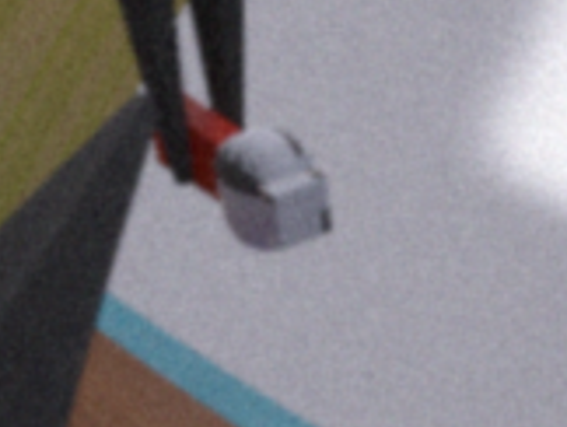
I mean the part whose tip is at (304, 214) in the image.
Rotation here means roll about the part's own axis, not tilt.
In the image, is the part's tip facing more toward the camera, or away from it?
toward
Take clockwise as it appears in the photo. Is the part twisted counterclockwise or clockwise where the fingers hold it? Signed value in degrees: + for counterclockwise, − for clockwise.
9.8
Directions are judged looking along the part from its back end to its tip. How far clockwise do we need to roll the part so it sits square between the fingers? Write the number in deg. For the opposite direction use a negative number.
-9.8
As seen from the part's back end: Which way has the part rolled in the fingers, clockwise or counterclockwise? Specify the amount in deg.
9.8° clockwise
